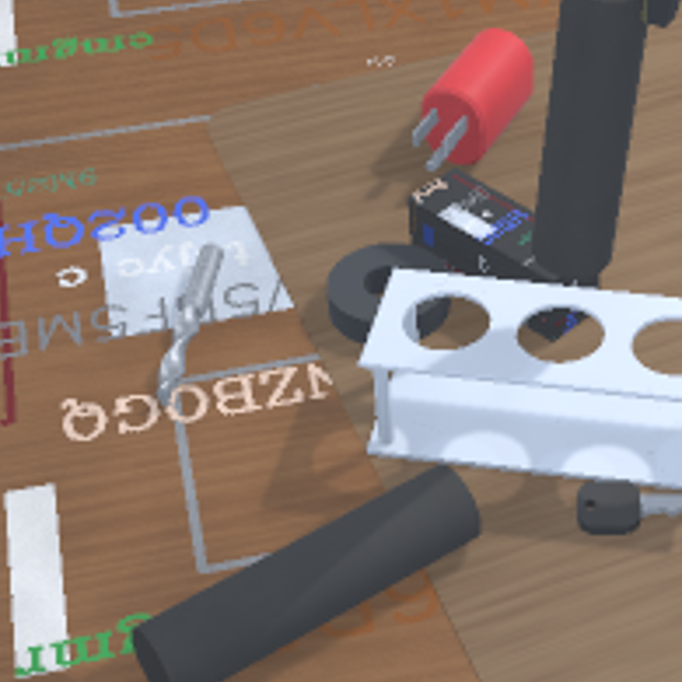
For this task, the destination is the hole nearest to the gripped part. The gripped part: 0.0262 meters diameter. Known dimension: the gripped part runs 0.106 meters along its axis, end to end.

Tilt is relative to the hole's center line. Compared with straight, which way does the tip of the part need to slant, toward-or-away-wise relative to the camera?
Toward the camera
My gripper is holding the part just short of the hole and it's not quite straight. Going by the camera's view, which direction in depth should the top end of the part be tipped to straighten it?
Away from the camera
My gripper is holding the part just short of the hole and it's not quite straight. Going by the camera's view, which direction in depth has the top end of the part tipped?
Toward the camera
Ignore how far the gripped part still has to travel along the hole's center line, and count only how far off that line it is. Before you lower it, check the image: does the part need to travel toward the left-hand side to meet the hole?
Yes
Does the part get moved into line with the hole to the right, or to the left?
left
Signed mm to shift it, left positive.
4 mm
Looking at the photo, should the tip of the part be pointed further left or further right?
It should be pointed further right.
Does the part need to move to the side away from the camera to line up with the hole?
No
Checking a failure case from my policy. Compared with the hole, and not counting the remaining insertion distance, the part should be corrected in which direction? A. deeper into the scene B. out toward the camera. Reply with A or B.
B
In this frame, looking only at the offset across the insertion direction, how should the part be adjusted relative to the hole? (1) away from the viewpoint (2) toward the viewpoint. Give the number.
2
